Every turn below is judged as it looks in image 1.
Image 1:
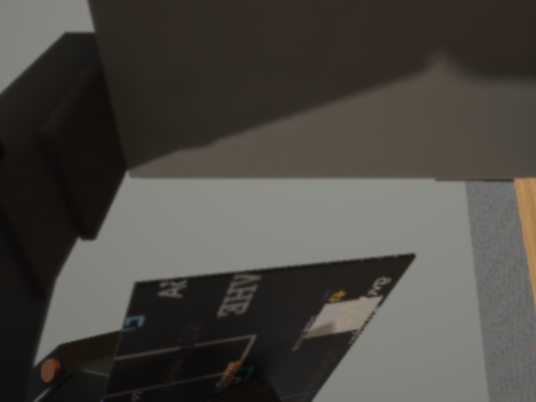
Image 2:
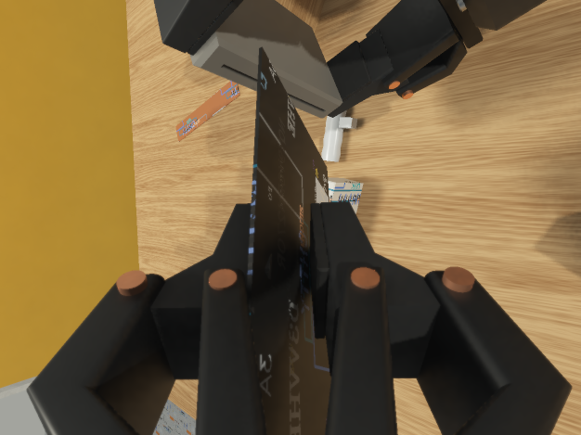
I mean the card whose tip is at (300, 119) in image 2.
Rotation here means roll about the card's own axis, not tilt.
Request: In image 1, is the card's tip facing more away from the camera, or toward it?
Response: toward
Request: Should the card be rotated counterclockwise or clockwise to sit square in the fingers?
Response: counterclockwise
